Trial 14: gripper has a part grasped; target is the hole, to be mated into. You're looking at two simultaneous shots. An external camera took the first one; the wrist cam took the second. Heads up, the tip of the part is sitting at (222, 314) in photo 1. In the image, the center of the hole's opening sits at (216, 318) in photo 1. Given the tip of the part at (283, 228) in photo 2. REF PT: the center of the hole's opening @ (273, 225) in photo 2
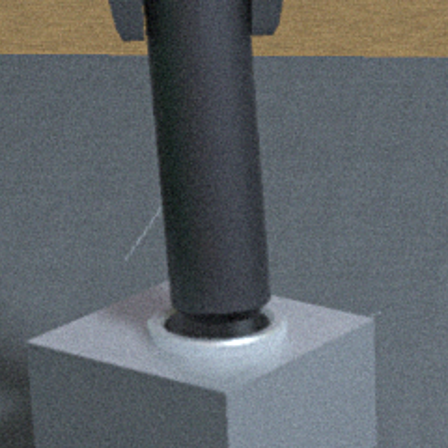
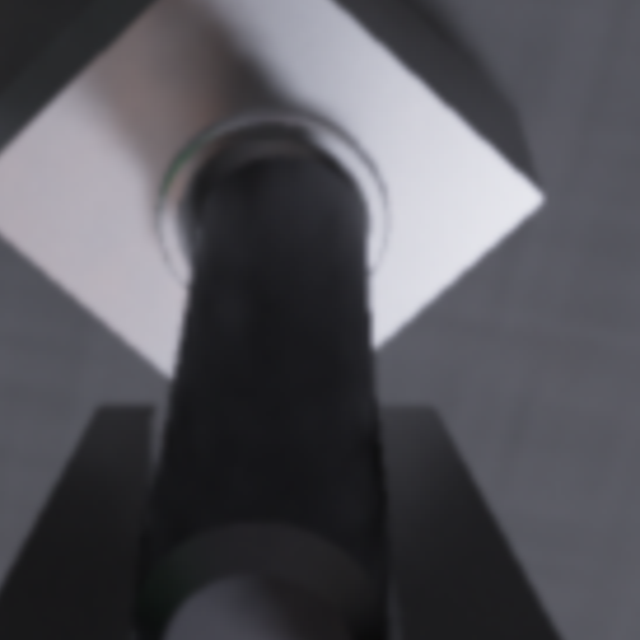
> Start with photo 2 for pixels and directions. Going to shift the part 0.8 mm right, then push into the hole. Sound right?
Not yet. That move goes the wrong way. Swing the part's tail end 5 degrees farther from the camera, pivoting on its tip. Move the part 0.8 mm left. Then guide it straight in.
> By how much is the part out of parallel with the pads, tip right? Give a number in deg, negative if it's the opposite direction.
2
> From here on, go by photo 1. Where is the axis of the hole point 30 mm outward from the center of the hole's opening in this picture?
(206, 110)
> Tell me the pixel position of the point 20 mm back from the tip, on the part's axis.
(210, 174)
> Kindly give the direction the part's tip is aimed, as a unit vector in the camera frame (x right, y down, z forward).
[0.04, 0.93, 0.36]
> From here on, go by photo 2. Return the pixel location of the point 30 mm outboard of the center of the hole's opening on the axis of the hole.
(275, 408)
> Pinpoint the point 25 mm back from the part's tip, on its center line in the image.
(276, 348)
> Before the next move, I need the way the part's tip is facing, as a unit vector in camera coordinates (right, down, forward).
[0.04, -0.28, 0.96]
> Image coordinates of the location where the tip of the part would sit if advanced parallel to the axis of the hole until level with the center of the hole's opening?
(283, 224)
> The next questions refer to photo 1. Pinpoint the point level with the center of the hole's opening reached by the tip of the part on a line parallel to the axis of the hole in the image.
(222, 318)
